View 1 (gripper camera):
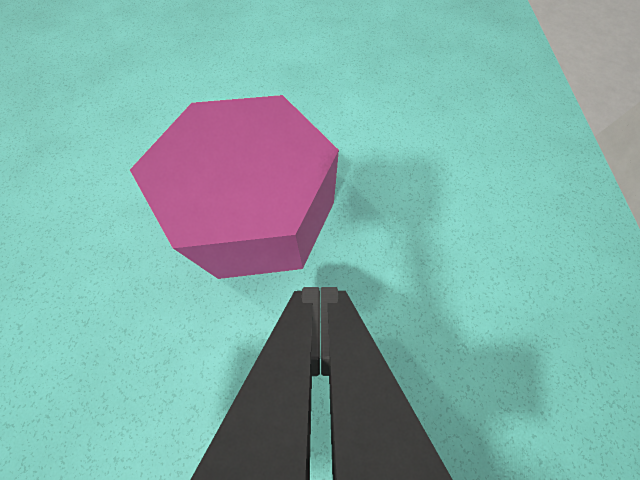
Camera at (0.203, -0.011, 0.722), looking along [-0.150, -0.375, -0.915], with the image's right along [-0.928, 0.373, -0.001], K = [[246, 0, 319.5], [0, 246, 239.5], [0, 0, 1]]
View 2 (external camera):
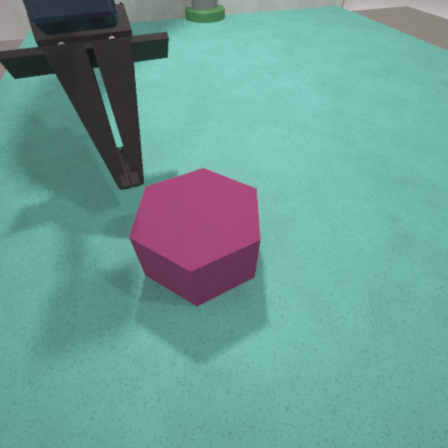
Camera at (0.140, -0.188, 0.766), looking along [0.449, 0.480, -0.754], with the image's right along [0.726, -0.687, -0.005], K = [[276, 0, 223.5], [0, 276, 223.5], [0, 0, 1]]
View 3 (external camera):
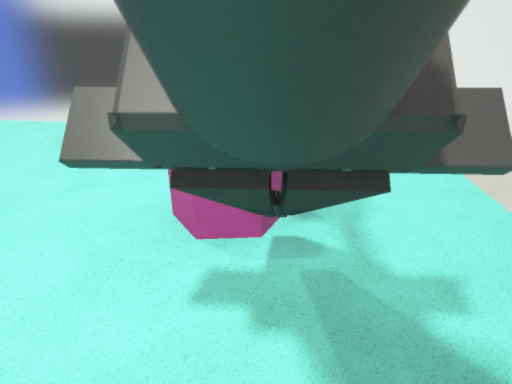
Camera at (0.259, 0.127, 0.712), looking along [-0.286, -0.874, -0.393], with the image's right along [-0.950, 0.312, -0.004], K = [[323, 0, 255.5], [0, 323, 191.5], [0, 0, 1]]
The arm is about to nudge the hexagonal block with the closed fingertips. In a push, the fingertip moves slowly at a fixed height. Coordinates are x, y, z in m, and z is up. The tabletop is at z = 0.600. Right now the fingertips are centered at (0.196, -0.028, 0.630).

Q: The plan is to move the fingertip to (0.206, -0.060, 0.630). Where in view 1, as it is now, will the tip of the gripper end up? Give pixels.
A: (269, 232)

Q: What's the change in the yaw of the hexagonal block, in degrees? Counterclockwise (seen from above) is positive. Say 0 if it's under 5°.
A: 0

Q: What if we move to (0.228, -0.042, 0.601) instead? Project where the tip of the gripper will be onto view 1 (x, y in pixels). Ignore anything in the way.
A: (248, 303)

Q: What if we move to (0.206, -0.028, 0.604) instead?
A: (300, 313)
